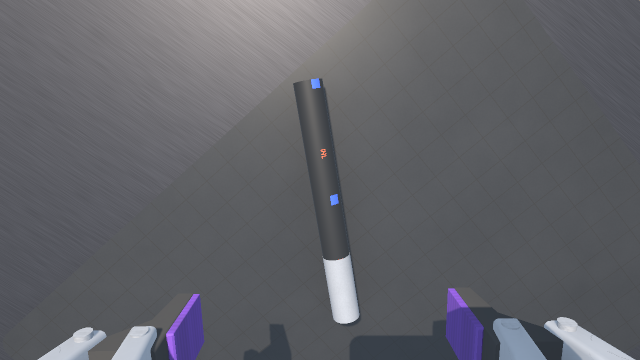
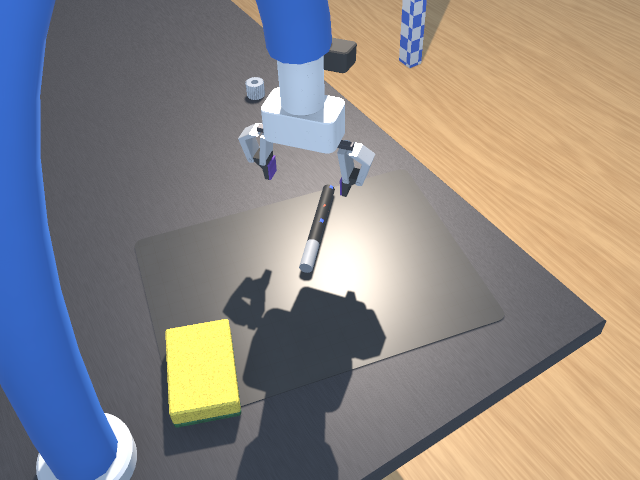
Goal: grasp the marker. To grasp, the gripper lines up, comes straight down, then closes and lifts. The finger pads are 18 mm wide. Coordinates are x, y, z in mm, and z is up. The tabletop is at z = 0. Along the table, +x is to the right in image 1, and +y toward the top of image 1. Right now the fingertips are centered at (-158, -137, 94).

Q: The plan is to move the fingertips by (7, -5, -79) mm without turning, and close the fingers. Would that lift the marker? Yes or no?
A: No

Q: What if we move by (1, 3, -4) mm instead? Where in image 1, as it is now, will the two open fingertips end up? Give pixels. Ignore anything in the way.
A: (209, 304) and (446, 299)

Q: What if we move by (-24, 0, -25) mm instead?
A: (163, 283) and (367, 279)

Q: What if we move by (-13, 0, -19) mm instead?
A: (183, 291) and (396, 286)

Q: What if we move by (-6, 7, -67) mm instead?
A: (231, 232) and (391, 228)

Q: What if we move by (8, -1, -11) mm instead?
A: (233, 302) and (457, 297)

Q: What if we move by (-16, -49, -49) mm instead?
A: (208, 351) and (374, 347)

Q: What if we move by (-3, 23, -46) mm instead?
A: (225, 216) and (408, 212)

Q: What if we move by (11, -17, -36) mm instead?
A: (254, 306) and (439, 302)
